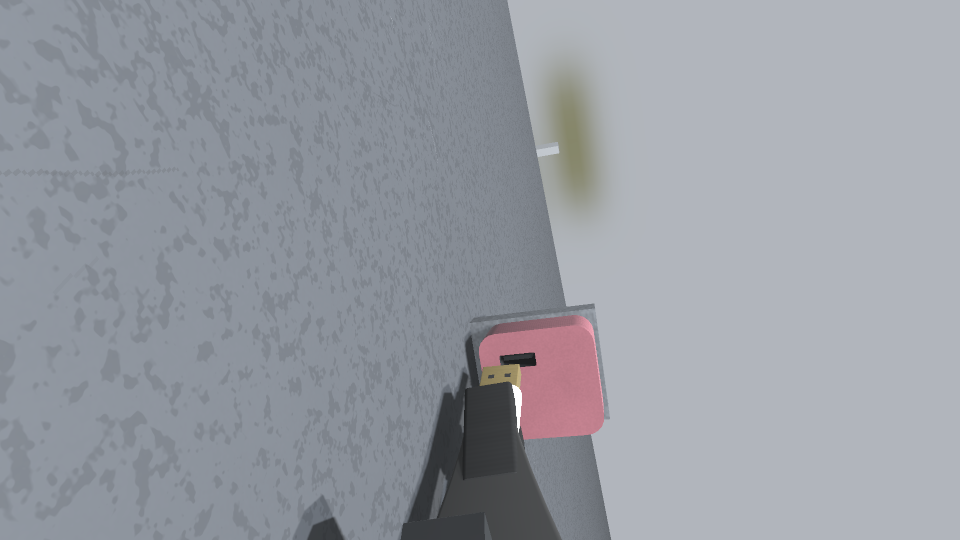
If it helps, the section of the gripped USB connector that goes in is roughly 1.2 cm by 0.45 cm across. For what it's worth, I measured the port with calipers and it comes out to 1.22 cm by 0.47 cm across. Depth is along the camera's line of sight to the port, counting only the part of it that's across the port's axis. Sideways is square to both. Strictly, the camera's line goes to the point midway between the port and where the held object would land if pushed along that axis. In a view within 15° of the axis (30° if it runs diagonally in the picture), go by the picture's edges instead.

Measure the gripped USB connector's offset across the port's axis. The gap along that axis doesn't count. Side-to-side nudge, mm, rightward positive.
3.5 mm
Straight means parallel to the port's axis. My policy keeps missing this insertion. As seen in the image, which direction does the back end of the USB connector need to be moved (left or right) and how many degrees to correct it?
Left, 9 degrees
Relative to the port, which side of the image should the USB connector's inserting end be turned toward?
Right
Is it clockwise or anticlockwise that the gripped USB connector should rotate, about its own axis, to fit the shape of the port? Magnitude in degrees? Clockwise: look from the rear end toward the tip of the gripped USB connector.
anticlockwise, 1 deg
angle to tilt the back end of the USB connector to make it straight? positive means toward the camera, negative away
+16°
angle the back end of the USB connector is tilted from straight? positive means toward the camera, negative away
-16°
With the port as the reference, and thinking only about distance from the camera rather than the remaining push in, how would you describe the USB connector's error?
Further from the camera than the target
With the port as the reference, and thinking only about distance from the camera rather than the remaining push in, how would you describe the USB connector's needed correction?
Closer to the camera
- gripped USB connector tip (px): [502, 370]
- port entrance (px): [517, 360]
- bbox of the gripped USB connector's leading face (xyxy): [482, 363, 521, 377]
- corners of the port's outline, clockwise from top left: [499, 355], [534, 352], [536, 365], [501, 369]
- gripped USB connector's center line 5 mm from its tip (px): [500, 380]
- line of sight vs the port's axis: 19 deg
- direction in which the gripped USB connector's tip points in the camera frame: [0.13, -0.47, 0.87]
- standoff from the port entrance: 8.6 mm
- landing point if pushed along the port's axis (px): [505, 362]
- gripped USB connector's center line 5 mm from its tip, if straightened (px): [499, 375]
